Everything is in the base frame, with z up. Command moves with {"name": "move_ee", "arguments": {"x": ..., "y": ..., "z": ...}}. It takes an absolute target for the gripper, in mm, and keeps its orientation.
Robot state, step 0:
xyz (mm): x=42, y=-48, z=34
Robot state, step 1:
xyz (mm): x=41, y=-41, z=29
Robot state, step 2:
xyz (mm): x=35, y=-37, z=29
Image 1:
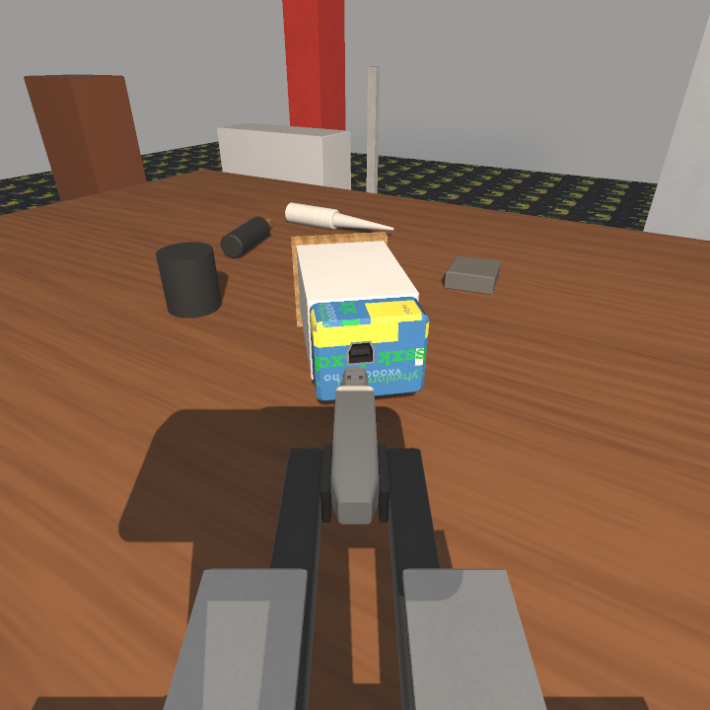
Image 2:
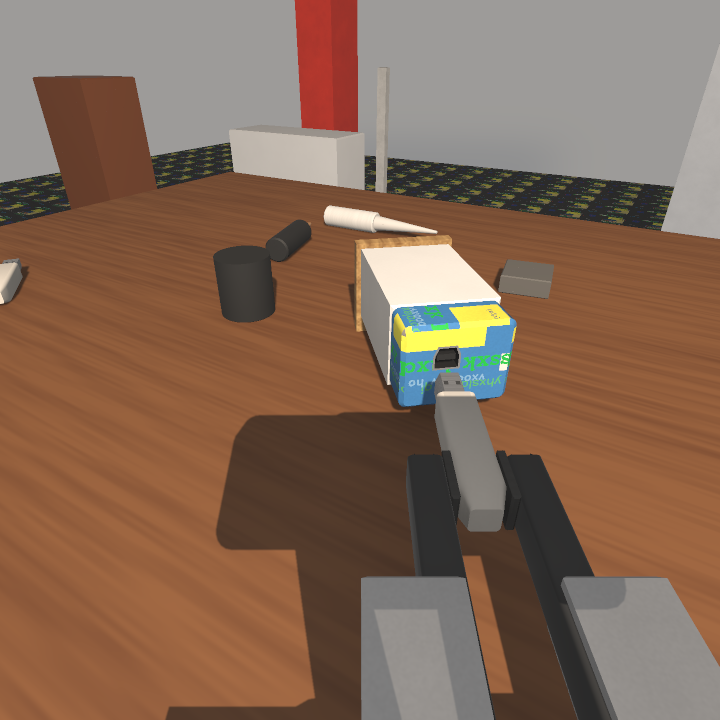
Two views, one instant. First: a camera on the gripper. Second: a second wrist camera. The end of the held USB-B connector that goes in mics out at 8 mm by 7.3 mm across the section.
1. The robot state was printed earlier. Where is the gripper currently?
x=35, y=-37, z=29
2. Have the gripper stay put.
{"name": "move_ee", "arguments": {"x": 35, "y": -37, "z": 29}}
